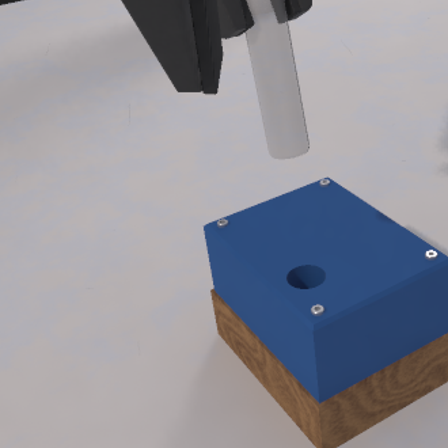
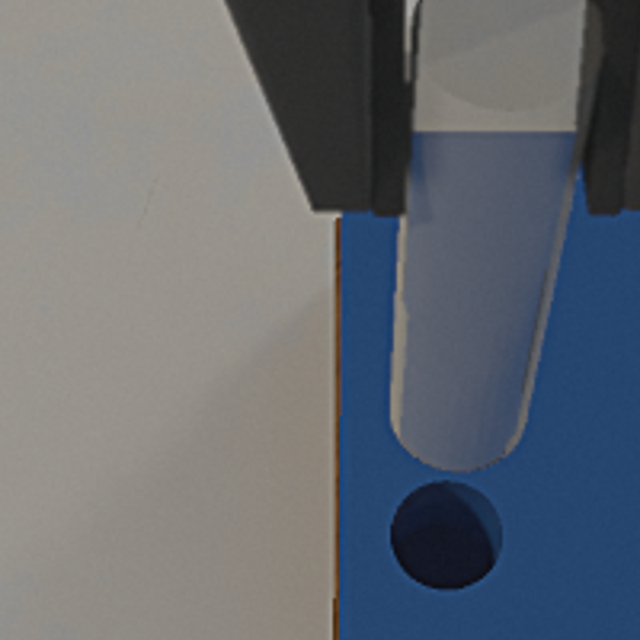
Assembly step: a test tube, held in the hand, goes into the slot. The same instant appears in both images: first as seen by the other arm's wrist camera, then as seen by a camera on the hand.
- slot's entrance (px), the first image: (306, 276)
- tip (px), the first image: (290, 152)
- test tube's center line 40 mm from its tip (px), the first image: (264, 14)
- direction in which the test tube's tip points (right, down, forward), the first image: [0.16, 0.92, 0.36]
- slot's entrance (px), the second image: (446, 535)
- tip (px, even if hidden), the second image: (457, 415)
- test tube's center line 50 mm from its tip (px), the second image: (505, 47)
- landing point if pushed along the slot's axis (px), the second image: (436, 528)
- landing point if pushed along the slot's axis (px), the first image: (302, 277)
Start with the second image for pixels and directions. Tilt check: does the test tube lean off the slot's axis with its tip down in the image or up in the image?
down
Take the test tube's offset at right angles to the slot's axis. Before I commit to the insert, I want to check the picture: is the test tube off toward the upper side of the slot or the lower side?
It's off toward the upper side in the picture.
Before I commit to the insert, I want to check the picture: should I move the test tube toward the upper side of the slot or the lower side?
Move it toward the lower side in the picture.
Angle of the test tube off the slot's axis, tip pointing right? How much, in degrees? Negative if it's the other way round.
-1
